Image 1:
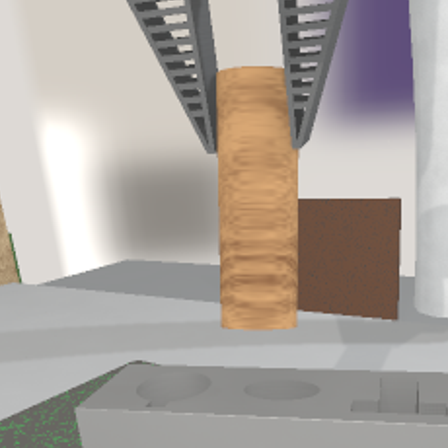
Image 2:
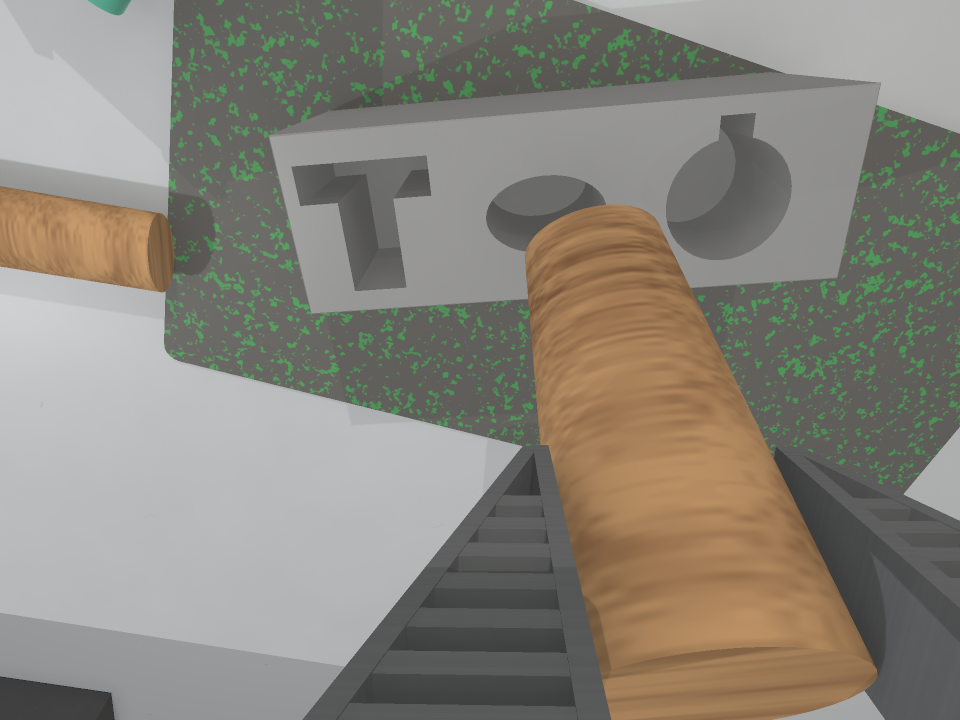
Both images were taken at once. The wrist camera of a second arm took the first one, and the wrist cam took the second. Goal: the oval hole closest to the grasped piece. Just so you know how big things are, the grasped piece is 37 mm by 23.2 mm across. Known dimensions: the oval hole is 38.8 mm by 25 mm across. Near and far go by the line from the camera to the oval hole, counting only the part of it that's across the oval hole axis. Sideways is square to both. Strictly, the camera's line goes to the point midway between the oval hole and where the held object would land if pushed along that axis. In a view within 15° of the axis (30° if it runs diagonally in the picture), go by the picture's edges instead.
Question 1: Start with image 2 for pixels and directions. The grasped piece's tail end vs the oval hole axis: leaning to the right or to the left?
left
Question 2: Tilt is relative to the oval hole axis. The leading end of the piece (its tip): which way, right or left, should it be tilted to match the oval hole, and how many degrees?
Left, 4.6°
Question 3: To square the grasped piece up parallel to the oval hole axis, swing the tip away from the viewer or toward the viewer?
away
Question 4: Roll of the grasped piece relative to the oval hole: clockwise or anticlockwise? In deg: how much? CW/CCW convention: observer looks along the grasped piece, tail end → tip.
anticlockwise, 12.0 deg
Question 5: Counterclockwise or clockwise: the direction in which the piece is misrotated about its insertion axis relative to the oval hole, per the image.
counterclockwise
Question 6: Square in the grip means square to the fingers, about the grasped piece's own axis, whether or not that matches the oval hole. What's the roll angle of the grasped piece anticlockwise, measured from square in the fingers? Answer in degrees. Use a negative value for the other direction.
16.4
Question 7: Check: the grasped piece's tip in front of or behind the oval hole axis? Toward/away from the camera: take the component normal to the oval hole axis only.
behind
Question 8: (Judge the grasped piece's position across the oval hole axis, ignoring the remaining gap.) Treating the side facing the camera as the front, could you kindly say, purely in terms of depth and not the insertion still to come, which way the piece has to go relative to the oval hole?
Toward the front
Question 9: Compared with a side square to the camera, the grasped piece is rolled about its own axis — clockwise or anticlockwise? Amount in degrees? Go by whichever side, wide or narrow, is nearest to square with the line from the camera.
clockwise, 3.1 deg
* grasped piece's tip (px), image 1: (259, 326)
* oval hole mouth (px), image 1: (281, 389)
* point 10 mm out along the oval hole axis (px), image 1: (280, 371)
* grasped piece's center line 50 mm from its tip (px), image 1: (258, 220)
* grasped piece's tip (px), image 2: (591, 246)
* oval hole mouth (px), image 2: (546, 215)
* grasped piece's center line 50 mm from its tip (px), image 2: (623, 364)
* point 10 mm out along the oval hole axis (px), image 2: (548, 223)
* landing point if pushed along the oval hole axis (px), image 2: (576, 216)
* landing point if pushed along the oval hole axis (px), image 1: (263, 388)
